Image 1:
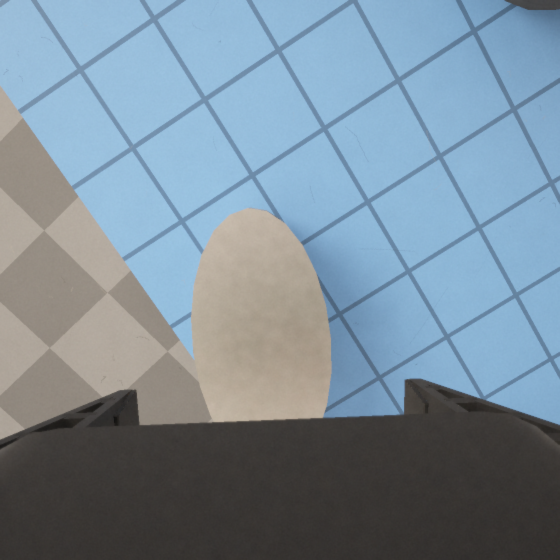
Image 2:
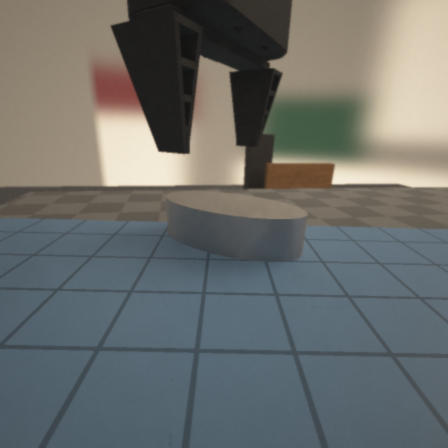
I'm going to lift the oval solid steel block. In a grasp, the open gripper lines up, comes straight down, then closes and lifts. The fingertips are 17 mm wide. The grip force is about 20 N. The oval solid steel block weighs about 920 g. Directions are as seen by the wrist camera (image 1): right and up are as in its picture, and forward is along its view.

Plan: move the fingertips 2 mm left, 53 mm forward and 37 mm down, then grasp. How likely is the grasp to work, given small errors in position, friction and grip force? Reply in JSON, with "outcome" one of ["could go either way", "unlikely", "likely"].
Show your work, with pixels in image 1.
Open fingertips: [174, 465] and [365, 457]
Their height above the table: 17 mm
Way in: clear.
The fingers overlap it by 11 mm from their tips.
They meet a corner or a slope.
That's too steep for friction to hold.
Answer: {"outcome": "unlikely"}

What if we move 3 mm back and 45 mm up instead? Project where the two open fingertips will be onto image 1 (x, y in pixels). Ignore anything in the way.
[135, 266] and [406, 258]

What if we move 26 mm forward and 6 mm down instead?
[161, 410] and [384, 401]

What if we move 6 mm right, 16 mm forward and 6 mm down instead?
[172, 419] and [409, 409]

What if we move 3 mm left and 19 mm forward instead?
[146, 399] and [378, 390]

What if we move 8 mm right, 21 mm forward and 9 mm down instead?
[180, 424] and [408, 415]

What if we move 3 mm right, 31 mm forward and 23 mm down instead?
[172, 451] and [388, 442]

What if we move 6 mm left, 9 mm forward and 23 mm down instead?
[129, 480] and [378, 469]
